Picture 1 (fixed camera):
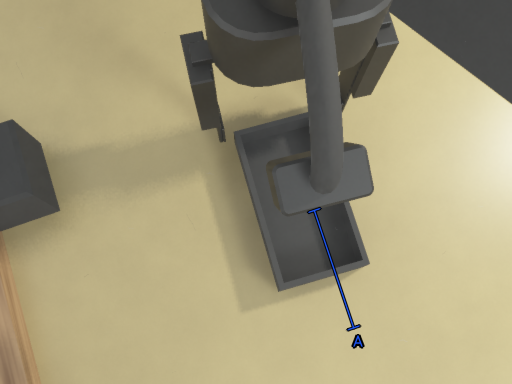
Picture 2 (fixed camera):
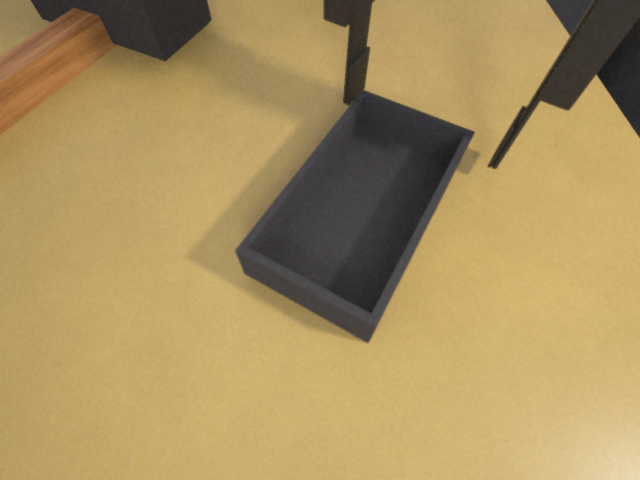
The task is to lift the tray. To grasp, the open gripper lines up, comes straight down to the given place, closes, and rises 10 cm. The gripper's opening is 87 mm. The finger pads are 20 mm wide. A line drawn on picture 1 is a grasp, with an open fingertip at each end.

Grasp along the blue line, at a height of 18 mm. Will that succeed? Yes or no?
Yes
